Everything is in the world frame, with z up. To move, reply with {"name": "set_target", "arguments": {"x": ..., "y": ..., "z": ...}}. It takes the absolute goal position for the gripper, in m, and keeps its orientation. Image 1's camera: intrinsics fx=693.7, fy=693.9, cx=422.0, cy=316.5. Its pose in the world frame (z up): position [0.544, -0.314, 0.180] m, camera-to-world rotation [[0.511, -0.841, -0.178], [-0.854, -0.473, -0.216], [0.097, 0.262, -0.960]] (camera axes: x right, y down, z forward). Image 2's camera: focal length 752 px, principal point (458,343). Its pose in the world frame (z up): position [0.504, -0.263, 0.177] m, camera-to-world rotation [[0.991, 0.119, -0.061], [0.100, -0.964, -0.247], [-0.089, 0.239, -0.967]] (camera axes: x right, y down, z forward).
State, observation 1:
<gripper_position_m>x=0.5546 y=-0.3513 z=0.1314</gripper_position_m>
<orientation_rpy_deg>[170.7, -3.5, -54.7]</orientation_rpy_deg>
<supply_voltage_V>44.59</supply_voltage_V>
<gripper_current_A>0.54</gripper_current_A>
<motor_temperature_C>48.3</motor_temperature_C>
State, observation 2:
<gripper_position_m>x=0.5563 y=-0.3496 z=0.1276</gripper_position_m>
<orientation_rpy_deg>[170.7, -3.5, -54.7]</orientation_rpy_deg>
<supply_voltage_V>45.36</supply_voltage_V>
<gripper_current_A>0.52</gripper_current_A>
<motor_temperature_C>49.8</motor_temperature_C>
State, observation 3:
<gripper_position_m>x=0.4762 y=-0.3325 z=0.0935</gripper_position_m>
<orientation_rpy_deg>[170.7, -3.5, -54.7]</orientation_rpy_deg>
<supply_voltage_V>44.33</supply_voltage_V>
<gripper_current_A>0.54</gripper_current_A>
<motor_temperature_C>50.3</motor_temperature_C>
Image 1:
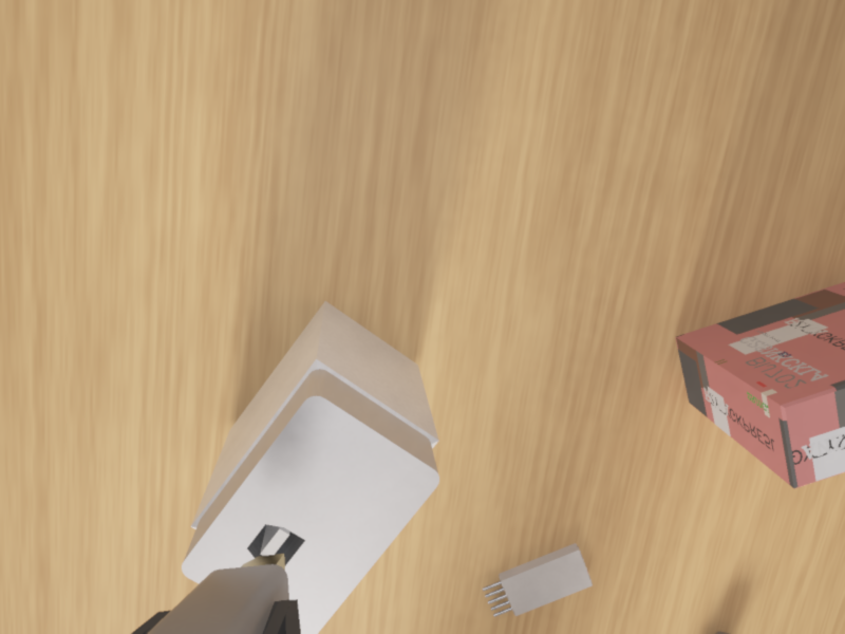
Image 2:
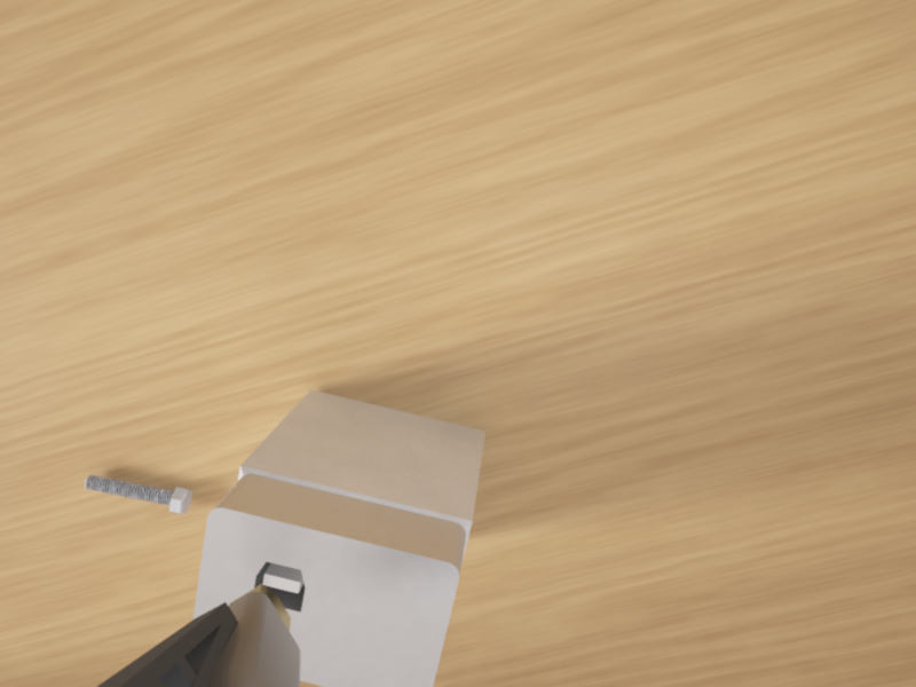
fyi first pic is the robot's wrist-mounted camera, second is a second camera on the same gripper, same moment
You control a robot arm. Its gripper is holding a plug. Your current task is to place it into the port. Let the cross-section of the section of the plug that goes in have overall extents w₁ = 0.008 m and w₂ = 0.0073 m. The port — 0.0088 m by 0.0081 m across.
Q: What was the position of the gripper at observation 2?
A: x=0.5563 y=-0.3496 z=0.1276

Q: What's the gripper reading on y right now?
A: -0.3325

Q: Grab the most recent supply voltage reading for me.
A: 44.33 V

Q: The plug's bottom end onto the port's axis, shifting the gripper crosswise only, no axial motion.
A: {"name": "set_target", "arguments": {"x": 0.4773, "y": -0.3327, "z": 0.0935}}
